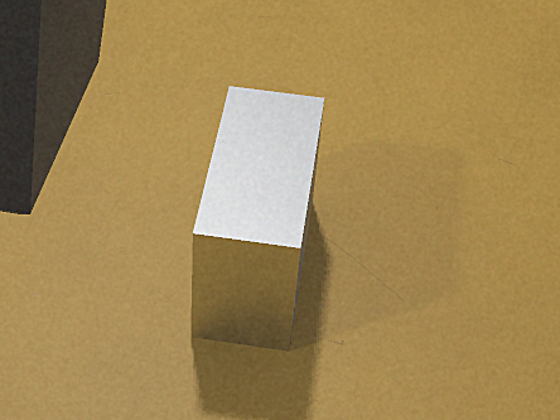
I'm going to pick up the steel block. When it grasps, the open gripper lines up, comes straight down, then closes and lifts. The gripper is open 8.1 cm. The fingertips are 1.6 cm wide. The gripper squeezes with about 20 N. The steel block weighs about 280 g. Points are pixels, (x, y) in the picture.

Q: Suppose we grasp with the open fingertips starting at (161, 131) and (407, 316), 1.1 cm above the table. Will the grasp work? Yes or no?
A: Yes
